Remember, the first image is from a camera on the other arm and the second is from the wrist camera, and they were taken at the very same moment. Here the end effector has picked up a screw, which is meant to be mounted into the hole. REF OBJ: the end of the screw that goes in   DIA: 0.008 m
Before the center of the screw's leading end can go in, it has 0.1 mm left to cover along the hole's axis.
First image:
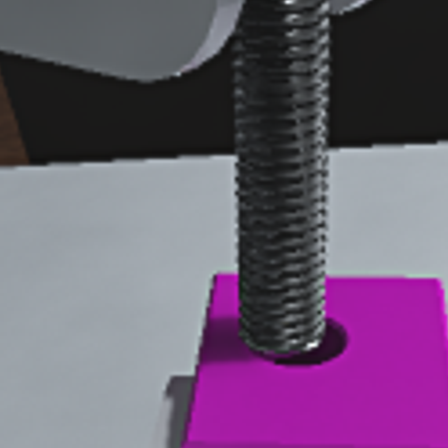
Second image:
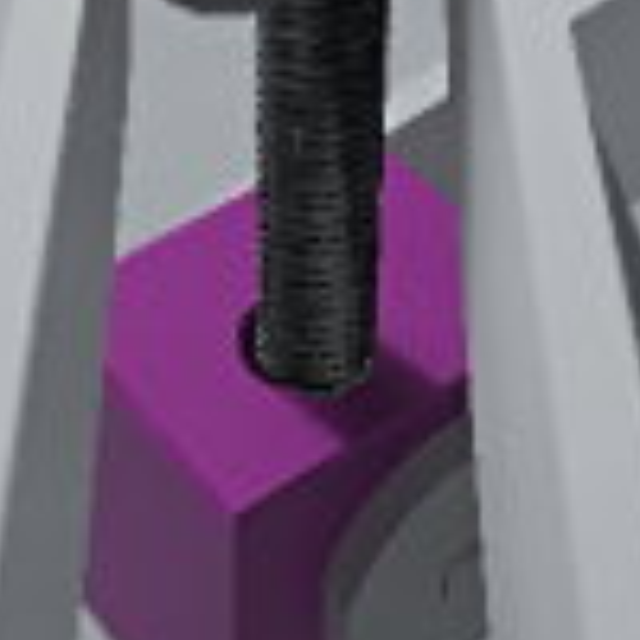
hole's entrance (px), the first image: [297, 338]
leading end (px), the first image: [281, 334]
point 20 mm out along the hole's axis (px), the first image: [299, 135]
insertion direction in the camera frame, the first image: [-0.01, 0.85, 0.52]
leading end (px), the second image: [316, 353]
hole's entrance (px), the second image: [306, 339]
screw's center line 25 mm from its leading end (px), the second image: [322, 62]
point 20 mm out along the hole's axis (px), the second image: [310, 112]
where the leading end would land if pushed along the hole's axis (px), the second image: [316, 355]
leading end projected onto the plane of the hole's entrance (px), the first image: [281, 336]
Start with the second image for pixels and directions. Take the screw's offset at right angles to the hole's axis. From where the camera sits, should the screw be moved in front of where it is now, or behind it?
behind
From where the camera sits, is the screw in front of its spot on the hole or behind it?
in front
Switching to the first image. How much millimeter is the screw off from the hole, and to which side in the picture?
1 mm to the left
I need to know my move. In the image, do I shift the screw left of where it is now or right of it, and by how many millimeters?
Right of it, 1 mm
